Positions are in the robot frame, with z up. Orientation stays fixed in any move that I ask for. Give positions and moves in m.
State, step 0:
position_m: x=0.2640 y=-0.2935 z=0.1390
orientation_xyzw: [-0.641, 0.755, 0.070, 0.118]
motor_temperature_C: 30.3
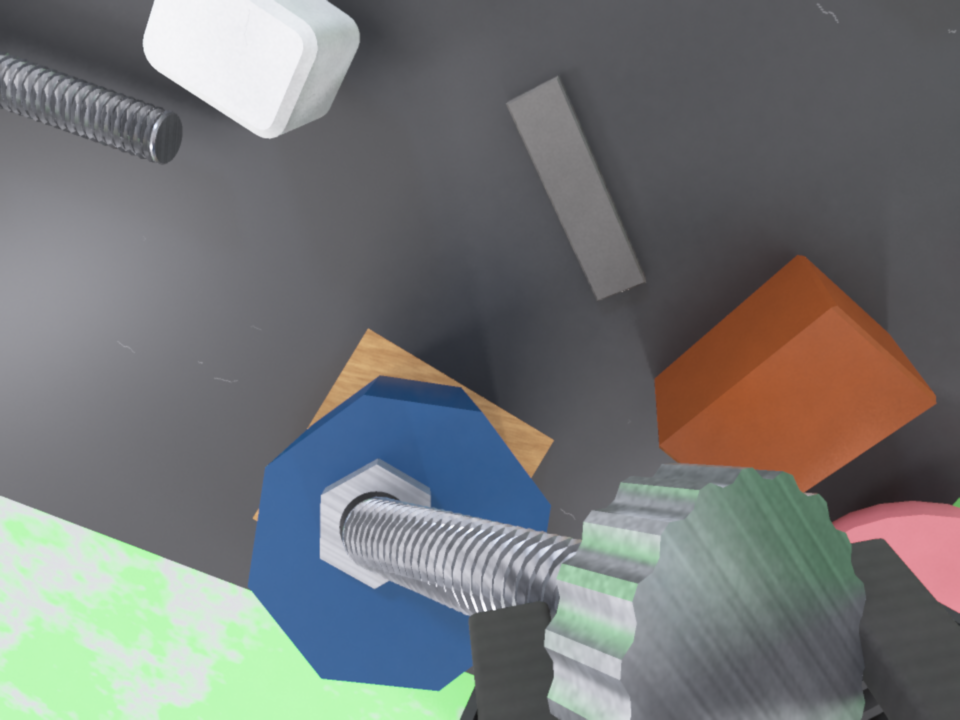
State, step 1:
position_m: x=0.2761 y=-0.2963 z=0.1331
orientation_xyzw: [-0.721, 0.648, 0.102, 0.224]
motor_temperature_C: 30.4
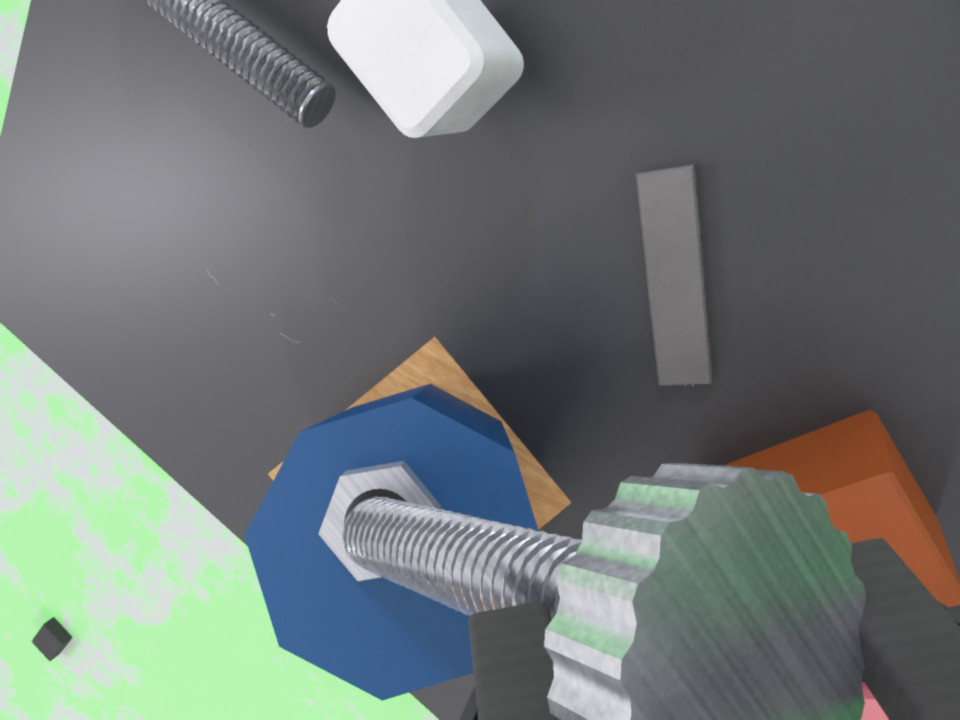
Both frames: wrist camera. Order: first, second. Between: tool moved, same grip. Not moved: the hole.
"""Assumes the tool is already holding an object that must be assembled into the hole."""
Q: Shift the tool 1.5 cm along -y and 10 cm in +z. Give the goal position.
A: x=0.2761 y=-0.3113 z=0.2331

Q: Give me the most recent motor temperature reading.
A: 30.4 C
